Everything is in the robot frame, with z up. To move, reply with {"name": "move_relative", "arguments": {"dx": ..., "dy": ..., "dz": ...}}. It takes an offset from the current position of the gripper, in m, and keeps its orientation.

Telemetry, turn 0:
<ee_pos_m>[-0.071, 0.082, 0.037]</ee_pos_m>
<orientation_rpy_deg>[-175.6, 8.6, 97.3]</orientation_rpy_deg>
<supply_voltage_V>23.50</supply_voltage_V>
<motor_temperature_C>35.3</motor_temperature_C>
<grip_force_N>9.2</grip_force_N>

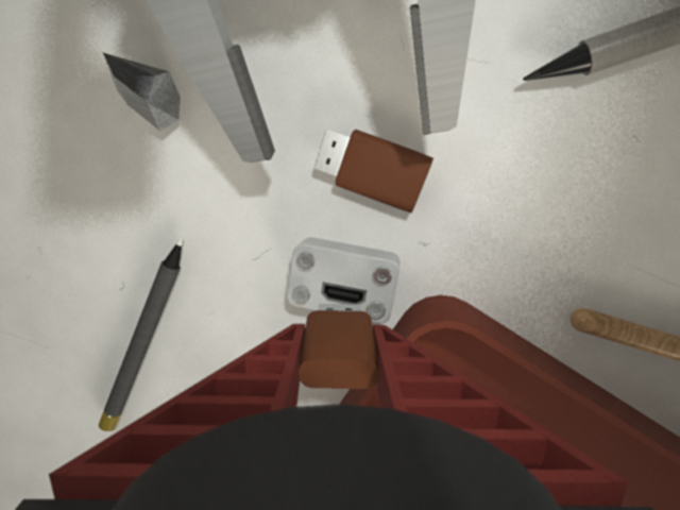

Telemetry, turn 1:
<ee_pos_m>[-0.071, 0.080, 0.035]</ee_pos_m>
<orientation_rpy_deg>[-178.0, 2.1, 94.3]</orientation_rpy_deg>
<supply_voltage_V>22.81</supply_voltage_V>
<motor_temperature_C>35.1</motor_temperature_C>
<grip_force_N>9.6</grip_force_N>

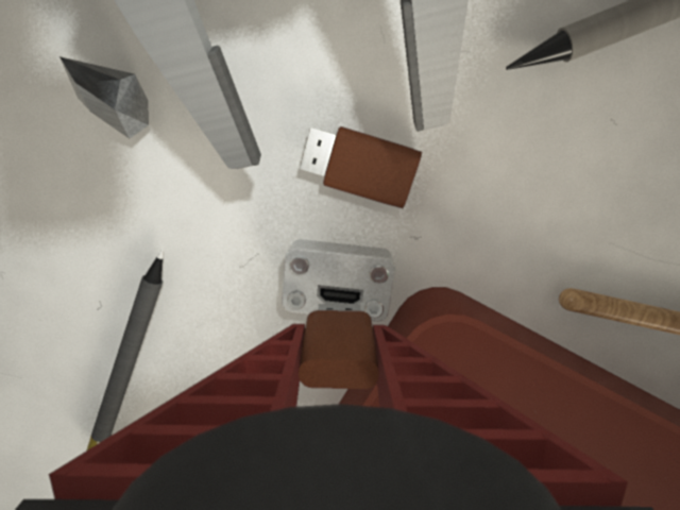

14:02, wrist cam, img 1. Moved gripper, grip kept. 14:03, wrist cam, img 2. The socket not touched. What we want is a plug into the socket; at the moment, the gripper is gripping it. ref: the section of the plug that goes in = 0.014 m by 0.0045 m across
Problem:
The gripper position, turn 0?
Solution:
[-0.071, 0.082, 0.037]
